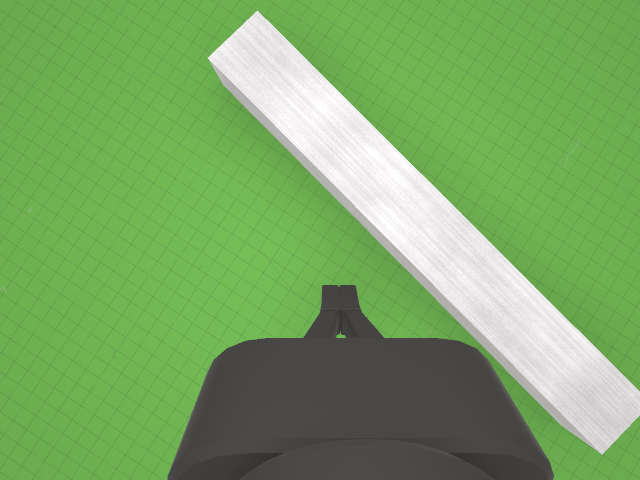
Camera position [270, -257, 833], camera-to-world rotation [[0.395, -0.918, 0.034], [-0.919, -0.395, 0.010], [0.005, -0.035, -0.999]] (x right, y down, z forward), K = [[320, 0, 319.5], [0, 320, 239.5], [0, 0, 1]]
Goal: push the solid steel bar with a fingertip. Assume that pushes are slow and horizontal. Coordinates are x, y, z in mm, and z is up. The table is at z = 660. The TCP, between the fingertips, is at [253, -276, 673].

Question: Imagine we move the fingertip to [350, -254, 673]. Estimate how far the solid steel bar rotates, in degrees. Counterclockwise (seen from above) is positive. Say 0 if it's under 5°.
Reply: -21
